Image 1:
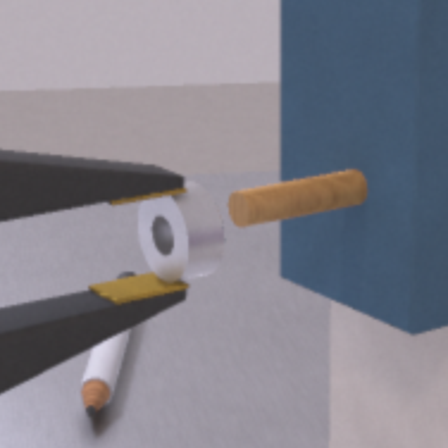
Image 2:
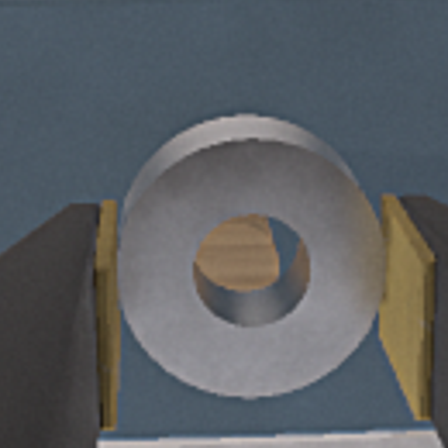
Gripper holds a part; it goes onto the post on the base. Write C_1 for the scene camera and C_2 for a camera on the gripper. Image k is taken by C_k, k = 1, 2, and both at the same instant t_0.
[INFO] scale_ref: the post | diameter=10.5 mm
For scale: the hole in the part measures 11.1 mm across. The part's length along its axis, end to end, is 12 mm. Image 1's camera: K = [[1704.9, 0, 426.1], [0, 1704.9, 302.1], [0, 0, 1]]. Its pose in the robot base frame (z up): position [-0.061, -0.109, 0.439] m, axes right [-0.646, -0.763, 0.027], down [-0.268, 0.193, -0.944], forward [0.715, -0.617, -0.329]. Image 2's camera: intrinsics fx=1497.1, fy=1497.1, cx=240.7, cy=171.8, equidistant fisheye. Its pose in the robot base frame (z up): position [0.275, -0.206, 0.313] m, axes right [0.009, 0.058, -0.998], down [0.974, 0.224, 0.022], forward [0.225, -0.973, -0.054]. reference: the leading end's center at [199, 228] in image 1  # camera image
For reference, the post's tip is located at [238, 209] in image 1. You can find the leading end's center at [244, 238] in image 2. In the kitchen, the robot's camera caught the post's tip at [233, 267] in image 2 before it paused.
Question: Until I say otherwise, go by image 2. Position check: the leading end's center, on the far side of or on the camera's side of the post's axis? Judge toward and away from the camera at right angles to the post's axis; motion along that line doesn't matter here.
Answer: camera's side
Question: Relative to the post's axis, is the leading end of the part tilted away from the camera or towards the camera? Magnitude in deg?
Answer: 0 degrees
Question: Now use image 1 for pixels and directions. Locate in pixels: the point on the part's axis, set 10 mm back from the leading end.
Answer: [167, 234]
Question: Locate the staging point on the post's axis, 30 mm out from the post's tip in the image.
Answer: [146, 227]
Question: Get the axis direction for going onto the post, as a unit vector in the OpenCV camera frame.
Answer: [0.76, -0.19, 0.62]
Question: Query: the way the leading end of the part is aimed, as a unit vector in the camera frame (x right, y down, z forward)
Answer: [0.76, -0.19, 0.62]
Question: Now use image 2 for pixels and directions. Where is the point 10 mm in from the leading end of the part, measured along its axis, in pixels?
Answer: [251, 266]
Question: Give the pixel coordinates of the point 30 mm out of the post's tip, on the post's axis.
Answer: [250, 356]
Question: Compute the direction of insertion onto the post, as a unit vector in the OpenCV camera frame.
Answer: [-0.06, -0.22, 0.97]
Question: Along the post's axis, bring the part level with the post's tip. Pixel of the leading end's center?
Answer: [234, 194]
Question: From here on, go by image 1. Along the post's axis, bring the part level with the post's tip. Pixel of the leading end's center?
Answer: [256, 217]
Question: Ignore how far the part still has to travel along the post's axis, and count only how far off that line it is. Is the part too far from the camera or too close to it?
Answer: Too close to the camera, by 8.1 mm.
